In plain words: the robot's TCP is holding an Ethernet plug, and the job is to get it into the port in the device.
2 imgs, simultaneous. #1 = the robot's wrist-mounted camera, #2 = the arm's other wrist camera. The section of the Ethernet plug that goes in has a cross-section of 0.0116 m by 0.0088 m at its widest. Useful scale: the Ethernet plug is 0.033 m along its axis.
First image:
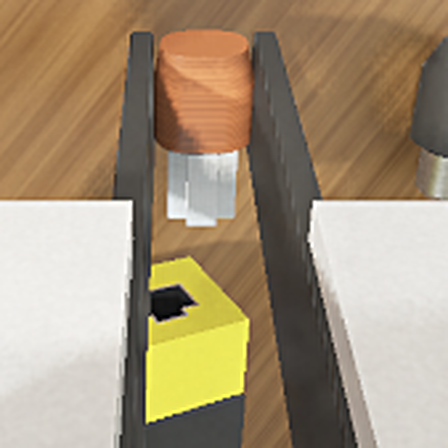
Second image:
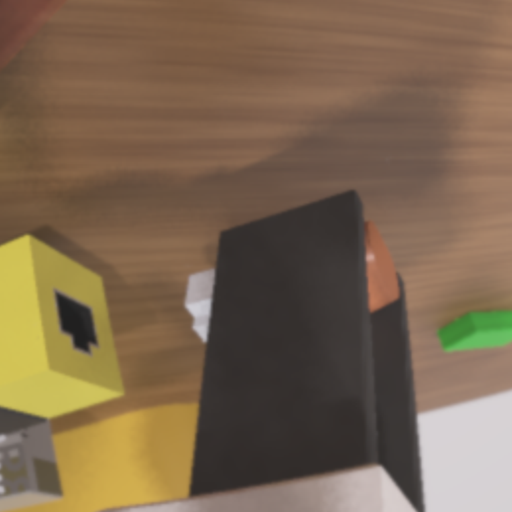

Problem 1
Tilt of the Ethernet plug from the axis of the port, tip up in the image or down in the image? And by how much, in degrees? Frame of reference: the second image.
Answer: Up, 4°

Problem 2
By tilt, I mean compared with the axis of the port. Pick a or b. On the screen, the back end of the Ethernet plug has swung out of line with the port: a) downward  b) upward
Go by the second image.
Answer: a

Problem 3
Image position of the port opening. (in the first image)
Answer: (158, 301)

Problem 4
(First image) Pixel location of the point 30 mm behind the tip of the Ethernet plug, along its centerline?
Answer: (204, 57)

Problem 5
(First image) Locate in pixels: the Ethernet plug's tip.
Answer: (200, 207)

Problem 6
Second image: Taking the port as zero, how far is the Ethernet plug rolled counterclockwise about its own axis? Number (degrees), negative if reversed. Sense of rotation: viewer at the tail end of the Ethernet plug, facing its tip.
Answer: -26

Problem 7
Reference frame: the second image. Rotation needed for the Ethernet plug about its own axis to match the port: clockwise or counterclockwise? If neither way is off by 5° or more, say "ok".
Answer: Counterclockwise

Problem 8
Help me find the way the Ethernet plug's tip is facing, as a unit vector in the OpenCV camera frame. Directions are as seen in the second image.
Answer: [-0.91, 0.32, 0.28]

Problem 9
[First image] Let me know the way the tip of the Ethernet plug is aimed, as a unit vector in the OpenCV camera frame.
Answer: [0.00, 0.86, 0.50]

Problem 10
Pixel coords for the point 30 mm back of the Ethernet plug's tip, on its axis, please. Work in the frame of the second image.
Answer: (368, 264)

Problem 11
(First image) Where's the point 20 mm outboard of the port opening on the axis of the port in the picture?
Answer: (162, 209)

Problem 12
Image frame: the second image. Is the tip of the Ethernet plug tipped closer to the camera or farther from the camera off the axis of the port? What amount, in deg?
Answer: Farther, 8°

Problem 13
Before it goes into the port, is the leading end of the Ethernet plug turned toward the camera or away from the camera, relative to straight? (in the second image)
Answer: away

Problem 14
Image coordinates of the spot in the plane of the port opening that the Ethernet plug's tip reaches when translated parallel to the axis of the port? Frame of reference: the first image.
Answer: (195, 307)

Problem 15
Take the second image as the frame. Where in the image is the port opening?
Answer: (76, 319)

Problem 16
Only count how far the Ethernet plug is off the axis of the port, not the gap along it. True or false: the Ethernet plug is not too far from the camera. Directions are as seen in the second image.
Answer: False

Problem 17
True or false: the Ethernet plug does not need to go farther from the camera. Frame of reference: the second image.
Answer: True

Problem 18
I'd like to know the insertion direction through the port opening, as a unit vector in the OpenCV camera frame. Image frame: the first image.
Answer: [-0.04, 0.93, 0.36]

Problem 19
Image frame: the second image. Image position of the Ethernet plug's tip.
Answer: (203, 311)

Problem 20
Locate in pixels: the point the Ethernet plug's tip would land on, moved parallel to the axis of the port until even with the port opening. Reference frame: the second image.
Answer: (96, 349)
